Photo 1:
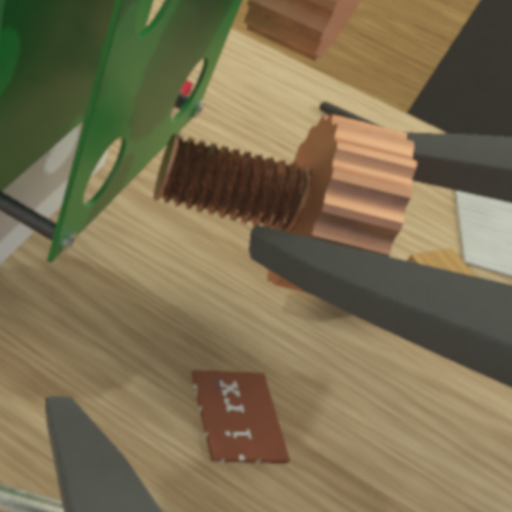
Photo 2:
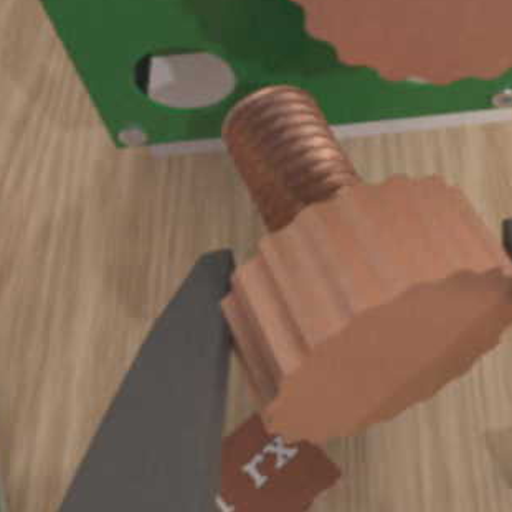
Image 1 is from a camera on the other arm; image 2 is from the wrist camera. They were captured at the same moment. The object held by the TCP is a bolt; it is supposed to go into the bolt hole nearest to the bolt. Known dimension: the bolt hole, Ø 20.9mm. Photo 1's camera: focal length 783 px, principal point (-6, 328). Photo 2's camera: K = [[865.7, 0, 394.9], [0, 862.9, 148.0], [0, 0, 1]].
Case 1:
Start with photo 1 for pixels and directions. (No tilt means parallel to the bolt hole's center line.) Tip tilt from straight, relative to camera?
17° toward the camera.

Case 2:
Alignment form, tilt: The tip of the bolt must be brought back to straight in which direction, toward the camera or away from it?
The tip must be brought back 17° away from the camera.

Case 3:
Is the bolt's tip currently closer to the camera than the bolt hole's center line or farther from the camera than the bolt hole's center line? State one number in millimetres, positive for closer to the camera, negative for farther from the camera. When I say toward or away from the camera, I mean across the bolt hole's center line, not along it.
-14

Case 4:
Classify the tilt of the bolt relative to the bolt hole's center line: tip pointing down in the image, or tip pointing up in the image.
down

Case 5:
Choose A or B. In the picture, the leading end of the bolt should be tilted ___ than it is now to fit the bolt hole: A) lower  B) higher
B
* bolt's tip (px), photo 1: (162, 166)
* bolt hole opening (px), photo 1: (105, 172)
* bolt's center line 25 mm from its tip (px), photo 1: (250, 189)
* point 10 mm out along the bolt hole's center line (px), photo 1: (136, 189)
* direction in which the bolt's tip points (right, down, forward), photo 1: [-0.96, -0.26, 0.06]
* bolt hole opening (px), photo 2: (183, 81)
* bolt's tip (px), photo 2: (266, 118)
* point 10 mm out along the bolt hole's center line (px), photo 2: (181, 120)
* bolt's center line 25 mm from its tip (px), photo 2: (318, 210)
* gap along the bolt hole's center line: 10 mm
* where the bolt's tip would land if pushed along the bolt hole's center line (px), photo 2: (266, 81)
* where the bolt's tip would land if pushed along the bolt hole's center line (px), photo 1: (132, 150)

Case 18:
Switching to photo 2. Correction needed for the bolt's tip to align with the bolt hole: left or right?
left

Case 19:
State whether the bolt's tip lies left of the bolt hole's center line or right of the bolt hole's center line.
right

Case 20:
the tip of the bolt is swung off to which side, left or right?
left

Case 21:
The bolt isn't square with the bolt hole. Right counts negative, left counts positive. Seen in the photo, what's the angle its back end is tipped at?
-21°
